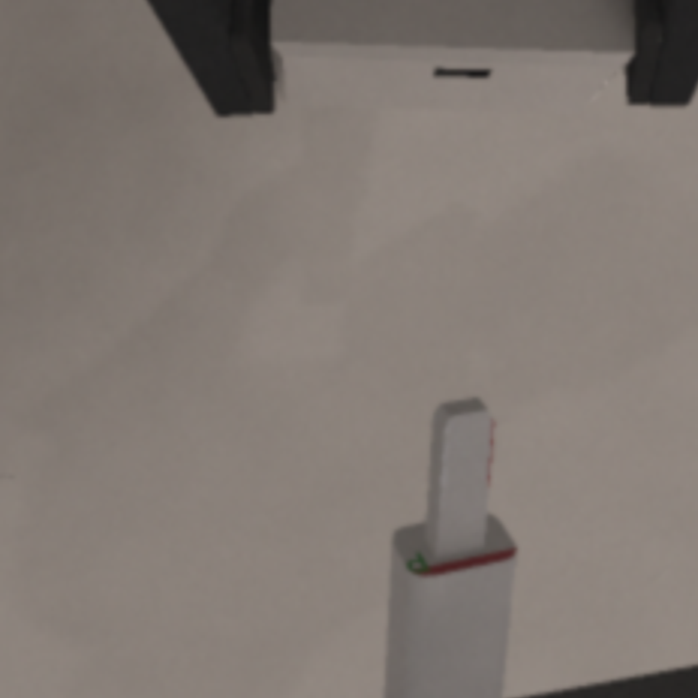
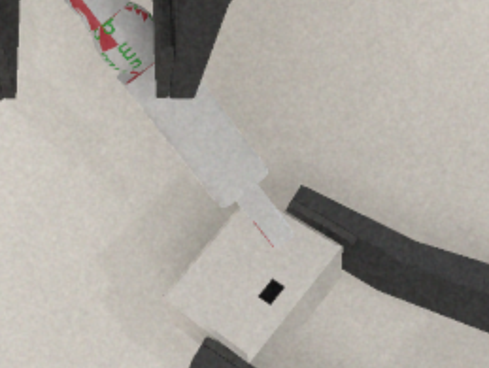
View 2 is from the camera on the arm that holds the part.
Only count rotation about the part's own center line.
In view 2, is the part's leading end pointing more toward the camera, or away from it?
away
